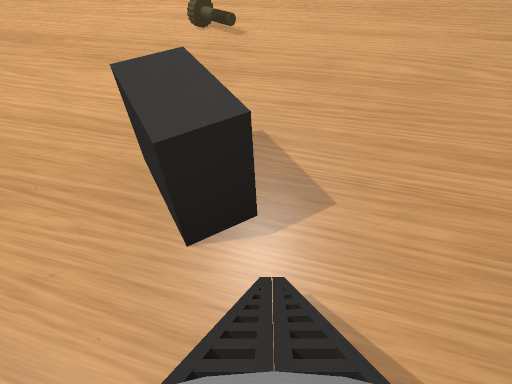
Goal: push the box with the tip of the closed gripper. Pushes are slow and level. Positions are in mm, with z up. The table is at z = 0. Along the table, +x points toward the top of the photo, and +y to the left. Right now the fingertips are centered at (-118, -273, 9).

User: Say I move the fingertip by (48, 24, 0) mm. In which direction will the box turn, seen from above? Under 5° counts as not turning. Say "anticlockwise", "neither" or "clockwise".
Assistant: neither

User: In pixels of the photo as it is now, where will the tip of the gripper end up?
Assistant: (216, 203)
